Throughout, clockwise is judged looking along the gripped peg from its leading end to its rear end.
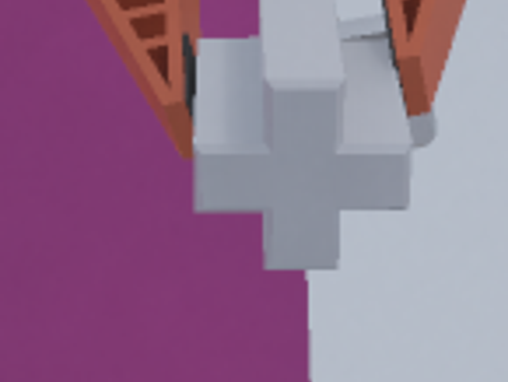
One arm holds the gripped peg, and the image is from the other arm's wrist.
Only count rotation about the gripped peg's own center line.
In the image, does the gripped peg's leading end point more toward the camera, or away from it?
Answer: Toward

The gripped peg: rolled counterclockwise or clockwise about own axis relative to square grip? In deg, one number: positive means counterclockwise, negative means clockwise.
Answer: -13
